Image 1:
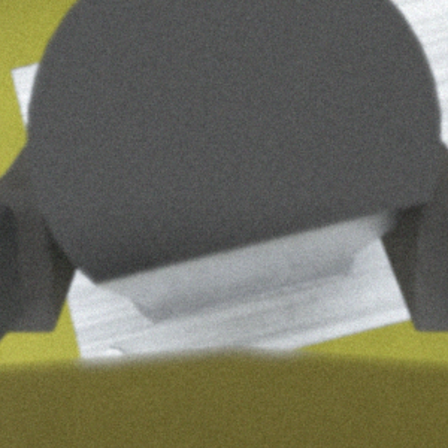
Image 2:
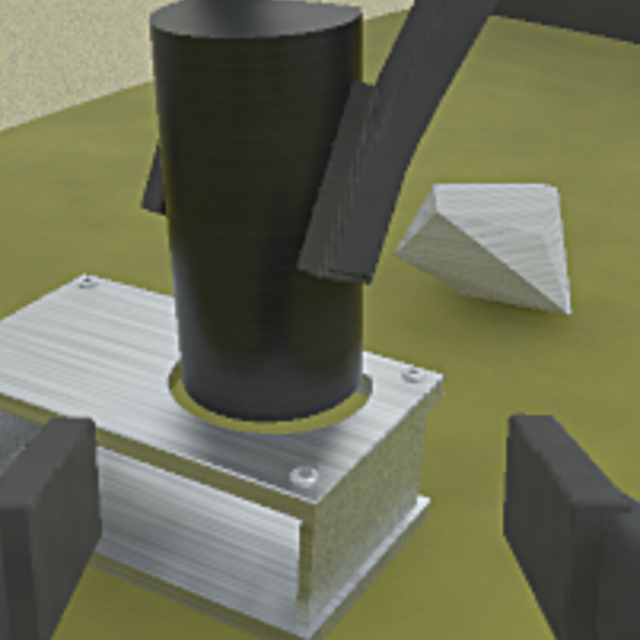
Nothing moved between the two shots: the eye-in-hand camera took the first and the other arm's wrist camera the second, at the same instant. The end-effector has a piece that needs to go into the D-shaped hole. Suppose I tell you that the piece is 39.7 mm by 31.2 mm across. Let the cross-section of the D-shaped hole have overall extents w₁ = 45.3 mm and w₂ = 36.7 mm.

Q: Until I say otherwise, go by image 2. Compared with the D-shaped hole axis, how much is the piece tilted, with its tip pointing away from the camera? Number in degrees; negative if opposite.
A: +3
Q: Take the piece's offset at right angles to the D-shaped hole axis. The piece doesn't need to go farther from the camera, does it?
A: No, it doesn't.
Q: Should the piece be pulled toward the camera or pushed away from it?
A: pulled
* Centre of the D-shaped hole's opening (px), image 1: (231, 220)
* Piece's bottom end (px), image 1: (233, 224)
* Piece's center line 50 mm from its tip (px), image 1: (233, 179)
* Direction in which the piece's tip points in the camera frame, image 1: [0.03, 0.11, 0.99]
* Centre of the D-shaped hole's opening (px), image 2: (270, 380)
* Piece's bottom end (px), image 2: (272, 372)
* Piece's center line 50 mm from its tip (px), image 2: (262, 160)
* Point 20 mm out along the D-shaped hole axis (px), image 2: (272, 298)
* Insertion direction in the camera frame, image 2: [-0.02, 0.80, 0.60]
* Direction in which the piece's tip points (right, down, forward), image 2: [0.04, 0.76, 0.64]
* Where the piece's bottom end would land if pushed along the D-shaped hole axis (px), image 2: (271, 378)
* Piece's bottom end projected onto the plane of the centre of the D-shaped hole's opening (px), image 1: (233, 224)
